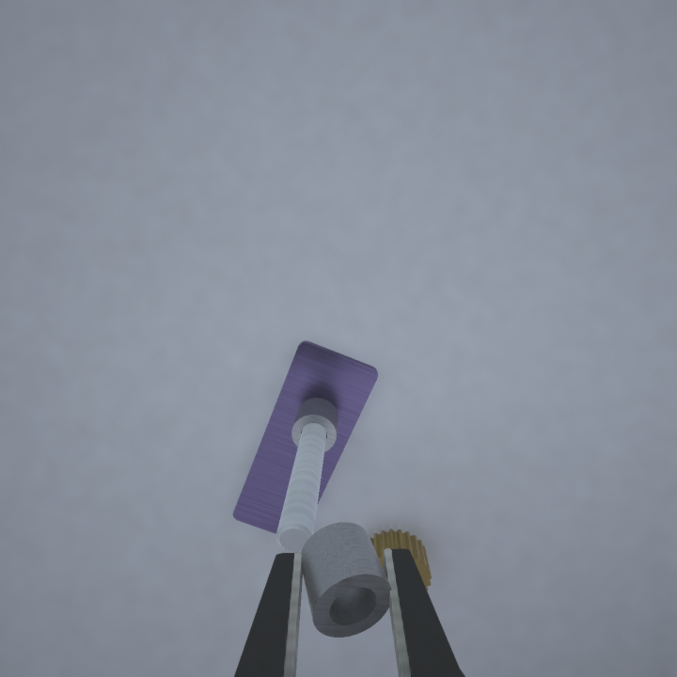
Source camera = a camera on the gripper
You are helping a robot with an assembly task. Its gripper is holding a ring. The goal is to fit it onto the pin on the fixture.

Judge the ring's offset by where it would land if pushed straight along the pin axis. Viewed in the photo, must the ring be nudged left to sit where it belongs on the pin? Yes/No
Yes

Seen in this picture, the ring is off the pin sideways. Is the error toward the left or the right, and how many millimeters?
Toward the right, 10.4 mm

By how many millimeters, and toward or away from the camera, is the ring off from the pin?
5.9 mm toward the camera.

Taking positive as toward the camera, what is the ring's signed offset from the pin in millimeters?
+5.9 mm

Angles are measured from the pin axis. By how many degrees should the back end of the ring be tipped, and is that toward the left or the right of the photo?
18°, toward the left.

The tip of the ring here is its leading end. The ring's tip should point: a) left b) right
b

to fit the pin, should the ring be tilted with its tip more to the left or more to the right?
right
